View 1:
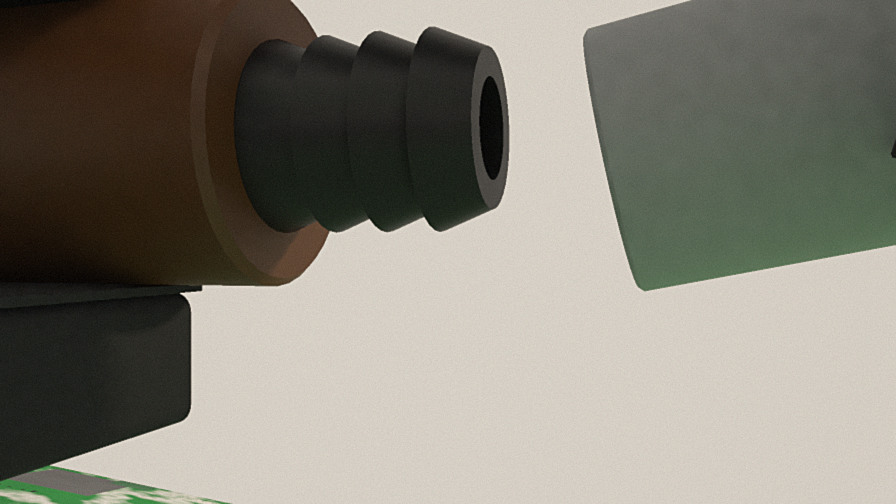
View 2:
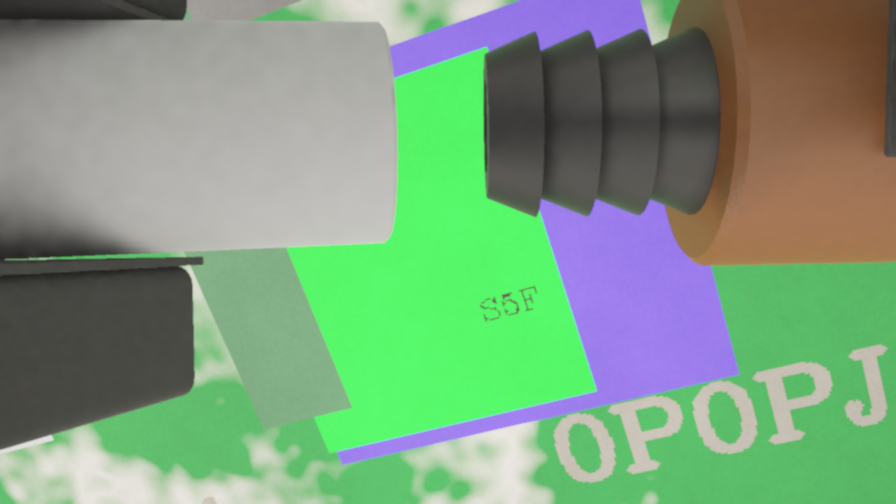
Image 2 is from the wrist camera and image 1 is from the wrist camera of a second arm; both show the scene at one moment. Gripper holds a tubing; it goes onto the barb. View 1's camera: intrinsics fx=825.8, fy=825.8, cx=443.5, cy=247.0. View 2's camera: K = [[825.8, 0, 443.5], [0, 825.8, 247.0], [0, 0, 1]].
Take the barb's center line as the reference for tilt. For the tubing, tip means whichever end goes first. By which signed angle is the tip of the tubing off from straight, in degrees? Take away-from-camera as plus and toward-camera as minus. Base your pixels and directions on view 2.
+12°

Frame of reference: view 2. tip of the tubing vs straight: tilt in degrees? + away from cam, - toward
+12°

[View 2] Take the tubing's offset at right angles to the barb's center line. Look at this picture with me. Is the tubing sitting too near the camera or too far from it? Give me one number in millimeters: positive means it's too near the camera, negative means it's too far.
-2.4 mm

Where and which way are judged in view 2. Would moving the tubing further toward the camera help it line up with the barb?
Yes
